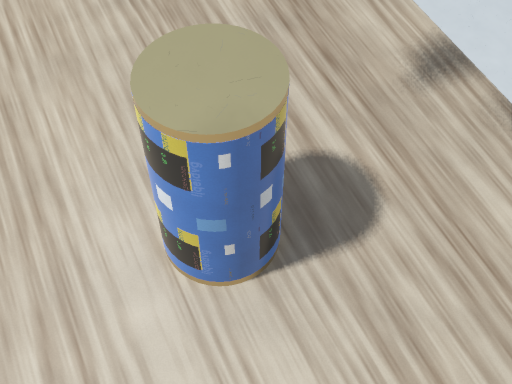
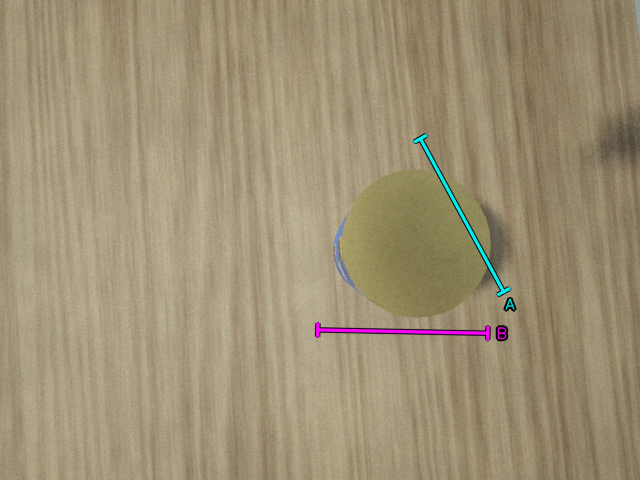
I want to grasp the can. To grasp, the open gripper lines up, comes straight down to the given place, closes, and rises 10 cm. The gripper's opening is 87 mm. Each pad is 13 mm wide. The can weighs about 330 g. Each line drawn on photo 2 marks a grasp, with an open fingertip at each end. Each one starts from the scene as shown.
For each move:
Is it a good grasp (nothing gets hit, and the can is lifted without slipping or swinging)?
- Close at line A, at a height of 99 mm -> No
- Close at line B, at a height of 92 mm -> No
